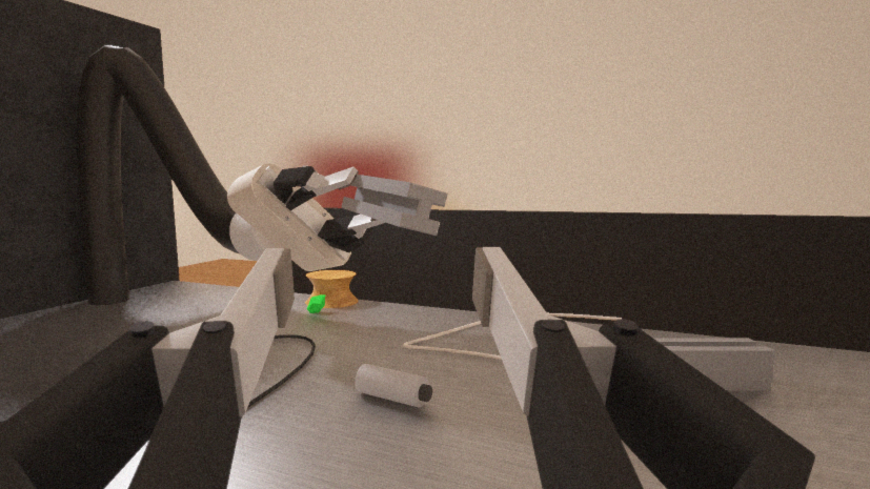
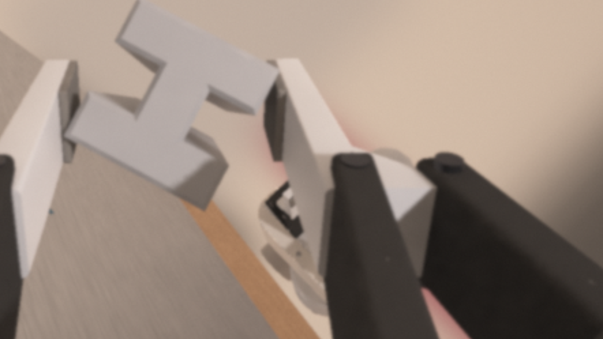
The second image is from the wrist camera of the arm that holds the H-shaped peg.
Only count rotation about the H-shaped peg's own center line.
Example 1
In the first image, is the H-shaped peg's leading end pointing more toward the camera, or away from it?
toward

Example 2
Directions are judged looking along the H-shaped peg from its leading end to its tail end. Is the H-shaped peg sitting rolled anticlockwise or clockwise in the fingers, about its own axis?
anticlockwise

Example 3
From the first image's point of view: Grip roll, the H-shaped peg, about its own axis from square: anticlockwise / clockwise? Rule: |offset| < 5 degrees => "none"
anticlockwise

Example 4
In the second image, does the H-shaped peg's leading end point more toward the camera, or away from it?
away
